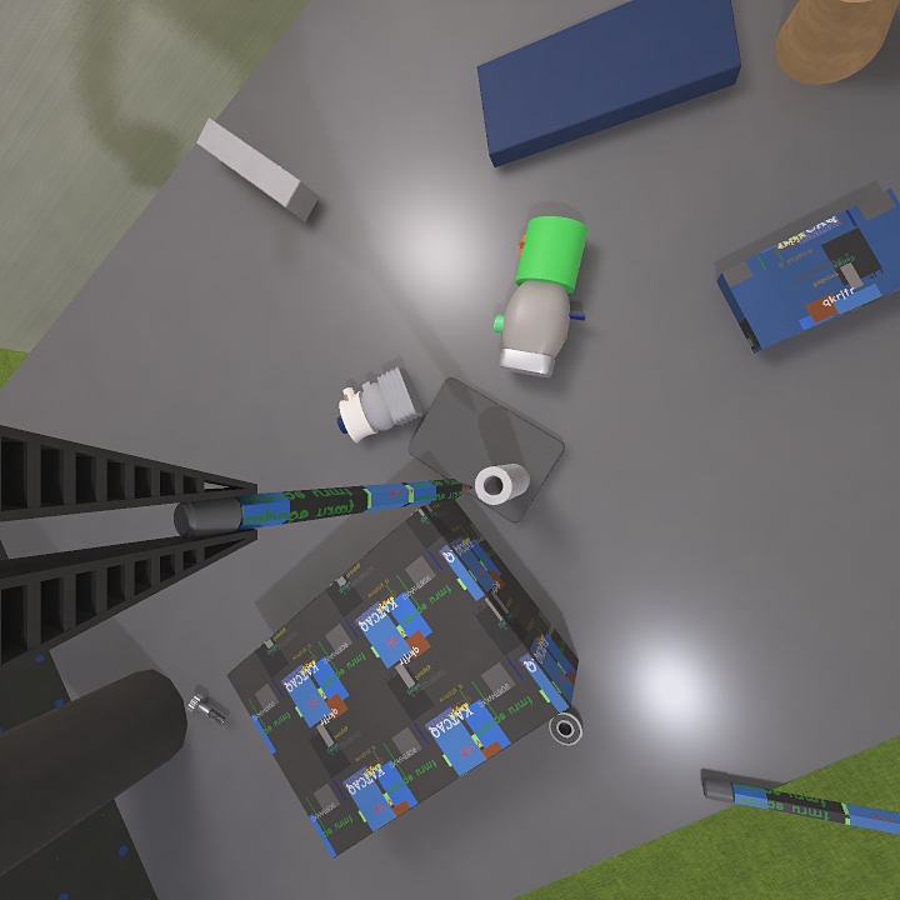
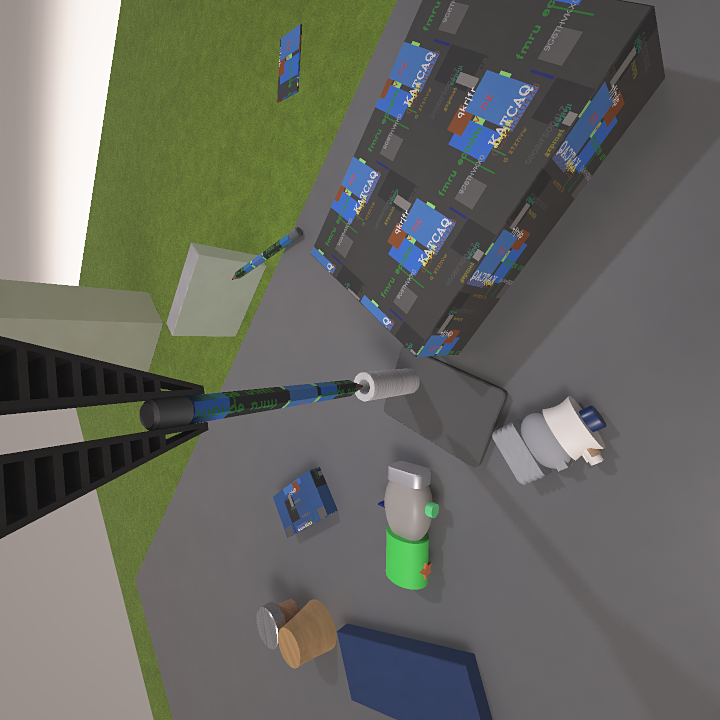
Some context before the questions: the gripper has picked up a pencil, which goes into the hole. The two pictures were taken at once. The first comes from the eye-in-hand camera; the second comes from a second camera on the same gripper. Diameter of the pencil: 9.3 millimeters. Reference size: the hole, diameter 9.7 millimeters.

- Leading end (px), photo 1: [471, 487]
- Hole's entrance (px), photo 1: [492, 485]
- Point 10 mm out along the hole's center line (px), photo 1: [487, 487]
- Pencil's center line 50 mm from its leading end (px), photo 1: [404, 494]
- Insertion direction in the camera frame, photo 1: [0.33, 0.00, 0.94]
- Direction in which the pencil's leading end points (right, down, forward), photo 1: [0.55, 0.01, 0.83]
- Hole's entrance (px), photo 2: [363, 386]
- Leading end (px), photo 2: [362, 386]
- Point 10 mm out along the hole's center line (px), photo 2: [352, 388]
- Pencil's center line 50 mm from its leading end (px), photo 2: [313, 393]
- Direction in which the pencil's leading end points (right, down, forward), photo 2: [0.48, 0.00, 0.88]
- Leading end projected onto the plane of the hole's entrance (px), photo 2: [372, 384]
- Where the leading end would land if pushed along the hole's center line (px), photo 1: [477, 485]
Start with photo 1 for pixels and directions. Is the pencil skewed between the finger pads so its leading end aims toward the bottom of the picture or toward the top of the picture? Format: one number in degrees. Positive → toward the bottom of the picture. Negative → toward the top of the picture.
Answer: 1
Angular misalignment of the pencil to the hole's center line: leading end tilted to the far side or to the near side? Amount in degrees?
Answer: Near side, 13°
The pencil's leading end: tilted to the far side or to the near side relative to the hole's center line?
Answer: Near side
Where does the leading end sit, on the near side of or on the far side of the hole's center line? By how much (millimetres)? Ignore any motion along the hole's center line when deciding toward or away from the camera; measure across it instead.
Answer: Far side, 7.7 mm
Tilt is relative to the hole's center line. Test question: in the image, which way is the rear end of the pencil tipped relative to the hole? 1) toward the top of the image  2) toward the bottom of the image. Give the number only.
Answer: 1
